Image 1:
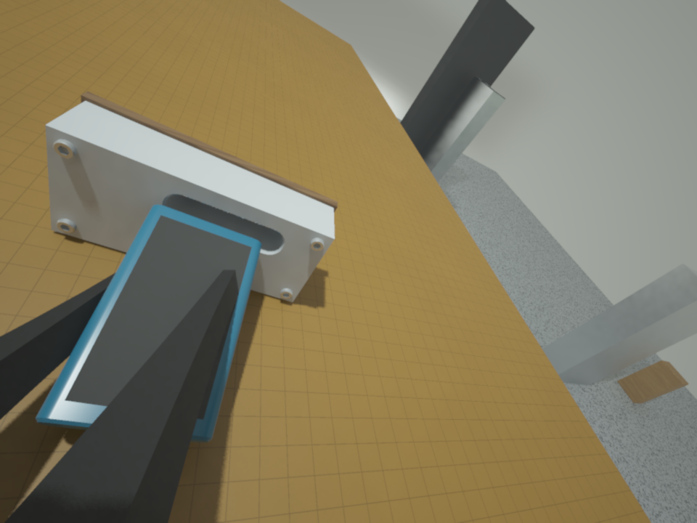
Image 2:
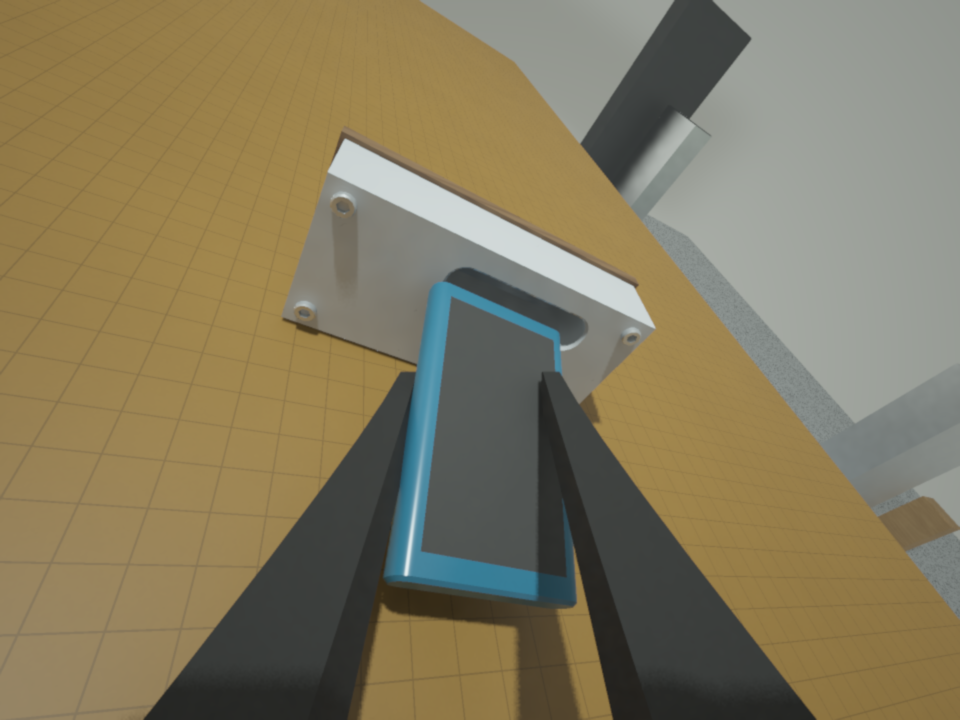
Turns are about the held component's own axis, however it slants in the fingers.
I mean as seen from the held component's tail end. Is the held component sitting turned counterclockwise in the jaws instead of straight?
No
